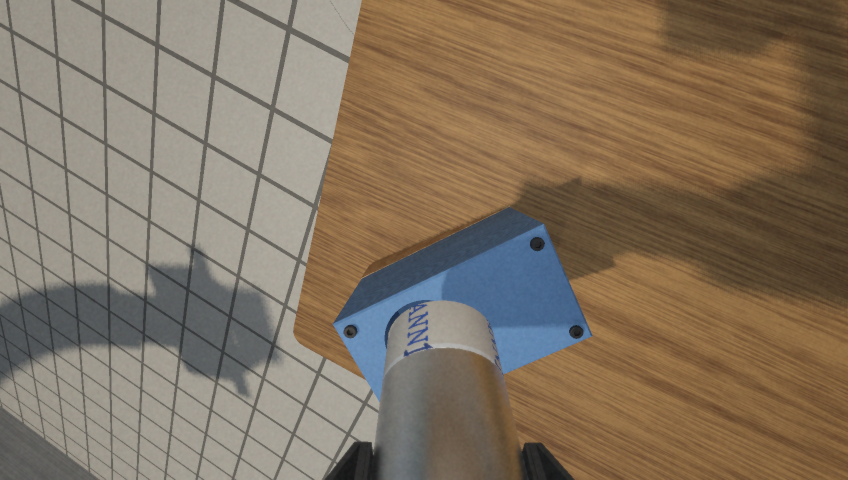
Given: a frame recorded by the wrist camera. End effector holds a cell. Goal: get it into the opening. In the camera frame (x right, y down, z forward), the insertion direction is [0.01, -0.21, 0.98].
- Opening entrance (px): (426, 339)
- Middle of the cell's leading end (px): (440, 340)
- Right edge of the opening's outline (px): (468, 339)
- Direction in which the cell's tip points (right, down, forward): [-0.01, -0.50, 0.87]
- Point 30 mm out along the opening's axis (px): (424, 387)
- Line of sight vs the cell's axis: 46°
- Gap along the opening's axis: 25.7 mm
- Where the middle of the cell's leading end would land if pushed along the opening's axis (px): (438, 307)
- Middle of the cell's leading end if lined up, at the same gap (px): (425, 379)
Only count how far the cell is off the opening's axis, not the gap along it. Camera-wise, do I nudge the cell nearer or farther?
farther
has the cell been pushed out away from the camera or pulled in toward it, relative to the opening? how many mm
pulled in toward the camera, 13.5 mm
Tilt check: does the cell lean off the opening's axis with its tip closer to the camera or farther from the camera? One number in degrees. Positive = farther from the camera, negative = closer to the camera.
-18
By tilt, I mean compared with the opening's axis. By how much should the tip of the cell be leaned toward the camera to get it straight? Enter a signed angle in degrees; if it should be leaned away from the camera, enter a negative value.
-18°
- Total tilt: 18°
